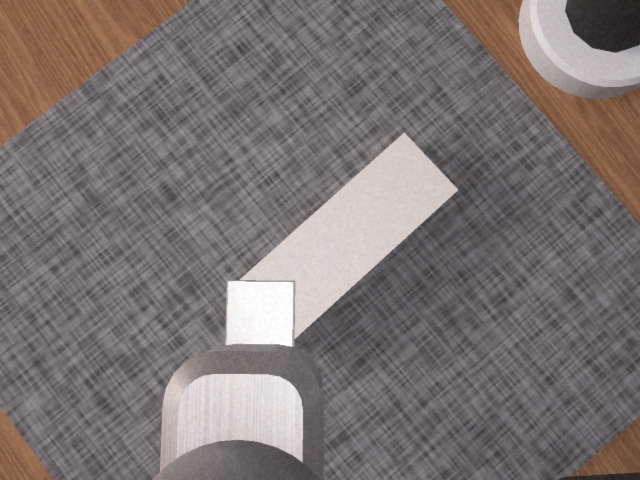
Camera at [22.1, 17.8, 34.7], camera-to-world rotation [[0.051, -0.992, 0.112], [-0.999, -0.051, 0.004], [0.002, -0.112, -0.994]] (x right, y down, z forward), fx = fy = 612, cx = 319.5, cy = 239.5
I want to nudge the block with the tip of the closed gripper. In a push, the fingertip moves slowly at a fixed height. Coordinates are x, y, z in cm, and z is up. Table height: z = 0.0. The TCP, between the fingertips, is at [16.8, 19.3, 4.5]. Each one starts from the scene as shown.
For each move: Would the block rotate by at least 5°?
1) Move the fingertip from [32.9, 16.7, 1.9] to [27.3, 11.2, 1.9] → Yes
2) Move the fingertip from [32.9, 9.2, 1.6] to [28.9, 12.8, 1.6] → No
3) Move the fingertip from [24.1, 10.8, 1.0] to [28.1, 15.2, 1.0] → Yes
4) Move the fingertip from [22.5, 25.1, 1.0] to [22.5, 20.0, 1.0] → Yes
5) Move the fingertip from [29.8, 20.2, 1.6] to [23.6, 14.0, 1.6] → Yes
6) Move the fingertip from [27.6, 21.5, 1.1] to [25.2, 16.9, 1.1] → Yes
